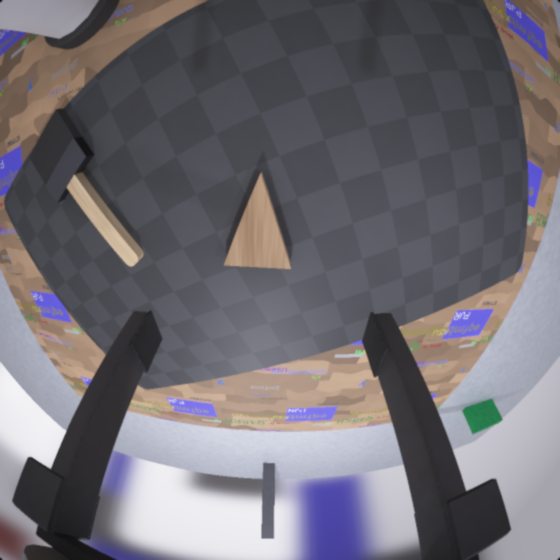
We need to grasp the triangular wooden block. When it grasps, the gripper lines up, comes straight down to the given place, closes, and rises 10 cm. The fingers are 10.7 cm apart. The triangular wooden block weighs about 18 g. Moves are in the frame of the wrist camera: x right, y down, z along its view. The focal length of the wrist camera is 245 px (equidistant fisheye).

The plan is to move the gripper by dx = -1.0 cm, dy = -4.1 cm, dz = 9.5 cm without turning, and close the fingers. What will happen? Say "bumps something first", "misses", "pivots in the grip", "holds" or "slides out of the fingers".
holds

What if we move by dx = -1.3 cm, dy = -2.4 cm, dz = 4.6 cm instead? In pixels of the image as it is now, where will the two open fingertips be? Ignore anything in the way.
[171, 279] and [325, 279]

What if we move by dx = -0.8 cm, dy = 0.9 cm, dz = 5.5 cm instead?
[183, 324] and [328, 325]
